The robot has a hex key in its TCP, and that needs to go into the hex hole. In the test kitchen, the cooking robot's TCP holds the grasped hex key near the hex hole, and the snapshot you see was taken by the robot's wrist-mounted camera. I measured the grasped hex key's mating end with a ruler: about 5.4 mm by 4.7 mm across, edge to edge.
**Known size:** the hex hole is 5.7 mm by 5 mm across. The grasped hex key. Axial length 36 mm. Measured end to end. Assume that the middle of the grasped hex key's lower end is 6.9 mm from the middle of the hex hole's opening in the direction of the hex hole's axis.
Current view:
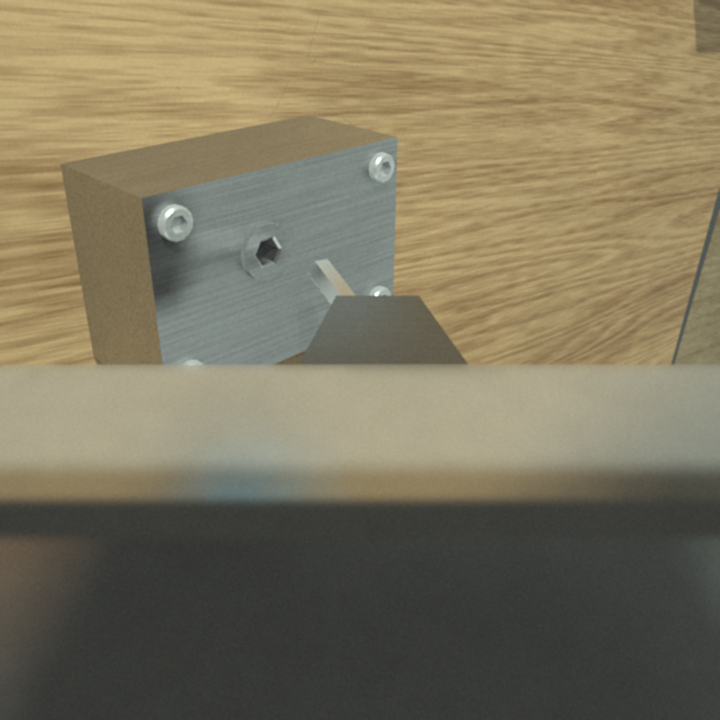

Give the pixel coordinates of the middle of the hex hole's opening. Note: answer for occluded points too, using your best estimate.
[268, 252]

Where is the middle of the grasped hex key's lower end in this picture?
[319, 269]

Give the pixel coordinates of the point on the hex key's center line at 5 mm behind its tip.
[329, 282]

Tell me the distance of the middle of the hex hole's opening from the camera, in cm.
16.2 cm

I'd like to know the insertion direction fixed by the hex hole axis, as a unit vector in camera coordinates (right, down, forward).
[-0.70, -0.35, 0.63]

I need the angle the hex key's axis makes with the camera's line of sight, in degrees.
40

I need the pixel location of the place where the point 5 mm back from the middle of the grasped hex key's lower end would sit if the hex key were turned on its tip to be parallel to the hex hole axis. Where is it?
[336, 276]

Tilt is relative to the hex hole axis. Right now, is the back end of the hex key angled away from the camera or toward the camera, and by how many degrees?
Toward the camera, 10 degrees

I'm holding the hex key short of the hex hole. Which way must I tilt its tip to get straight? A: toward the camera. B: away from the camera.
A

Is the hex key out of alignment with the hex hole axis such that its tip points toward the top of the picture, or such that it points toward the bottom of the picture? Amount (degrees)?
19° up

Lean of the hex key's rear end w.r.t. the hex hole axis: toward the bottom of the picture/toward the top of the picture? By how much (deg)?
19° down

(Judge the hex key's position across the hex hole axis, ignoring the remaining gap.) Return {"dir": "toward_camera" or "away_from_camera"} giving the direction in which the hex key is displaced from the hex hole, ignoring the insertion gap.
{"dir": "away_from_camera"}
